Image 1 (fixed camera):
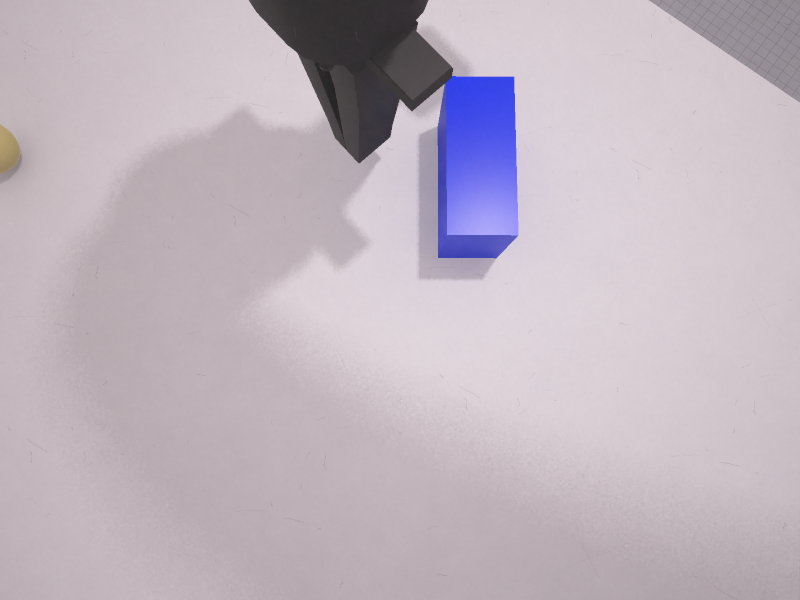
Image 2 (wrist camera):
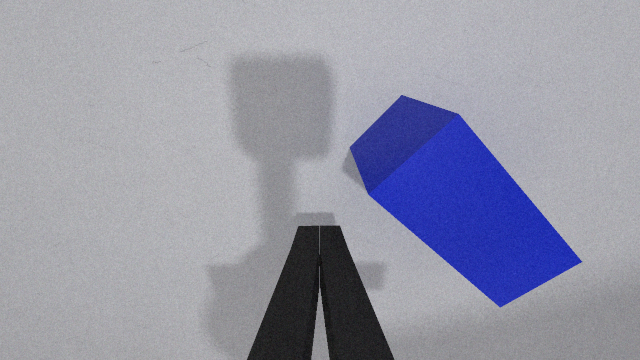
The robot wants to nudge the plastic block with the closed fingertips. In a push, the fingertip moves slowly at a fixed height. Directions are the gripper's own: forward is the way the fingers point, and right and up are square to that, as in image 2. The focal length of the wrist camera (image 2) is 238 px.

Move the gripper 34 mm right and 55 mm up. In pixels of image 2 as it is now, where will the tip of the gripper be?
(404, 136)

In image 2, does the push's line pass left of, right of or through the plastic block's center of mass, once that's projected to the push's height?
Left of it

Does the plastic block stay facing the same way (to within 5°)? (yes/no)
no
